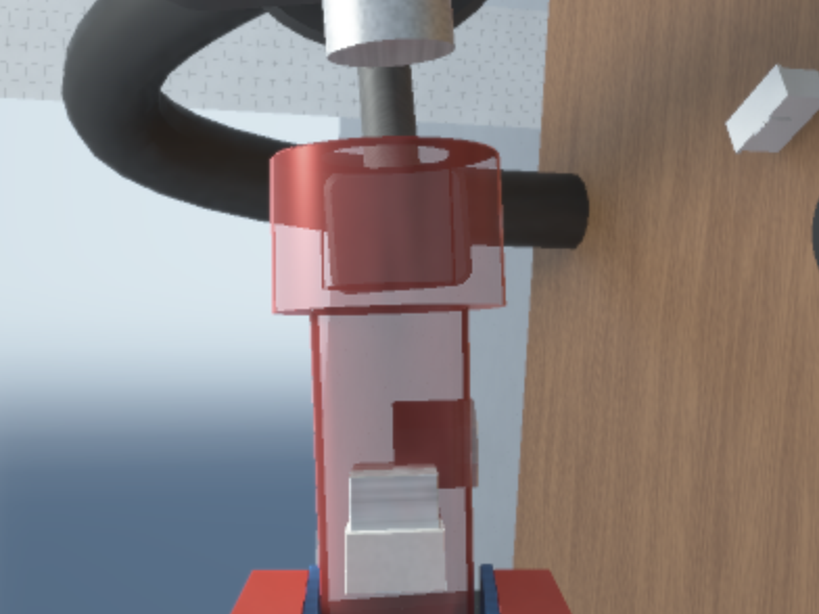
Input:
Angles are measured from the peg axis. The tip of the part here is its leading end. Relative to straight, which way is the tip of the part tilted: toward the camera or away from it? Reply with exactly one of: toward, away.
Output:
away
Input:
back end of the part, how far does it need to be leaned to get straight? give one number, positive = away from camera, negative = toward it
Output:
+3°
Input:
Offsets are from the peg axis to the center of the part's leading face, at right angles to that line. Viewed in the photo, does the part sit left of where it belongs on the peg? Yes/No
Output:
Yes
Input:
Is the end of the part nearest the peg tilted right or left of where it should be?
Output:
right
